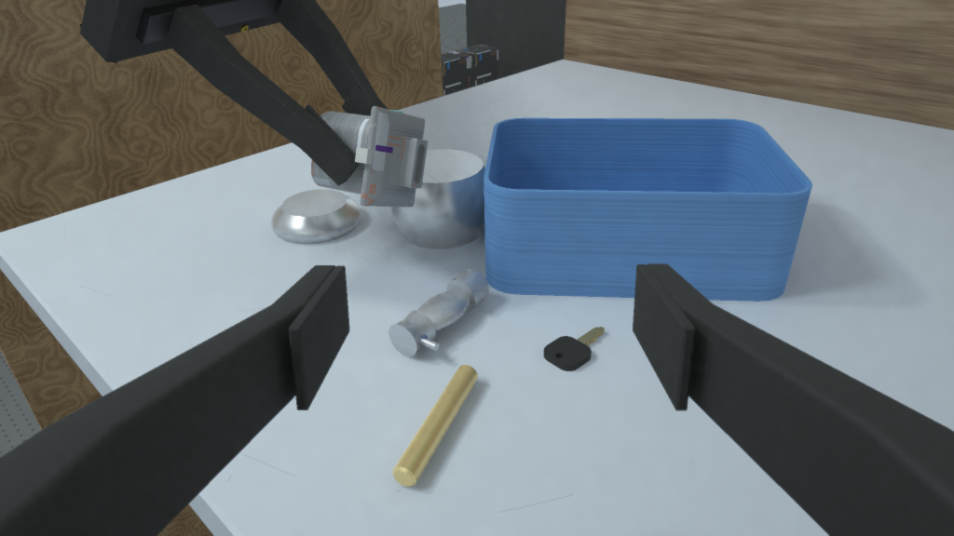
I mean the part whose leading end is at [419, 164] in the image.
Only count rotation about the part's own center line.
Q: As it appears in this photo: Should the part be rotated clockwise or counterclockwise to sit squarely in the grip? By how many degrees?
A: Counterclockwise, 24 degrees
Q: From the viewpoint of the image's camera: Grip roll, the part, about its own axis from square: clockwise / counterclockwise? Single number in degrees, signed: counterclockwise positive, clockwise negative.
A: -24
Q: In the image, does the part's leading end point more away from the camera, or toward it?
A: Toward
